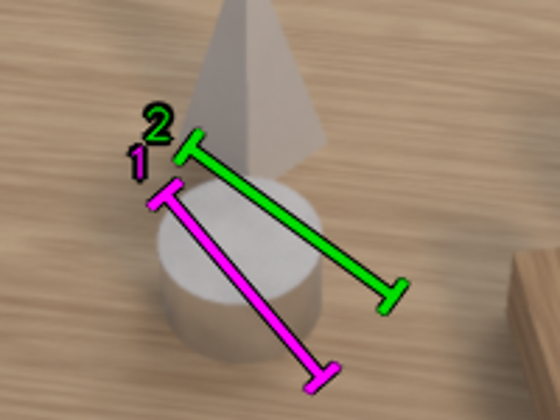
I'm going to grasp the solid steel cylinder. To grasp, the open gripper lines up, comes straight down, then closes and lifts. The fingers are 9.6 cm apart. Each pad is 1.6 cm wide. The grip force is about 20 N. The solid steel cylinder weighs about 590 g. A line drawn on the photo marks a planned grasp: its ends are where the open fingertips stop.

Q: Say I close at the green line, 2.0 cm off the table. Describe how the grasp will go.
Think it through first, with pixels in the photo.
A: Open fingertips: (188, 147) and (393, 296)
Way in: clear.
The fingers overlap it by 1.3 cm from their tips.
They meet a corner or a slope.
That's too steep for friction to hold.
Answer: It slips out as the fingers close.
